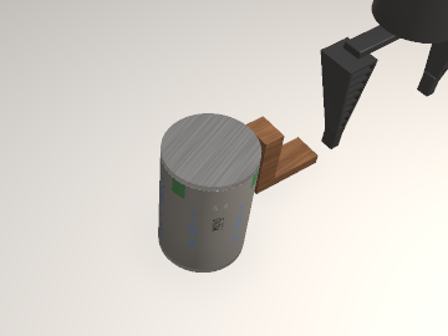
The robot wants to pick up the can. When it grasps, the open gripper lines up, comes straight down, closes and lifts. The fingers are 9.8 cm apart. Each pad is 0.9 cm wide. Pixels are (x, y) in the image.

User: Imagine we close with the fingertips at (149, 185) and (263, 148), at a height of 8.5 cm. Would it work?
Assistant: Yes
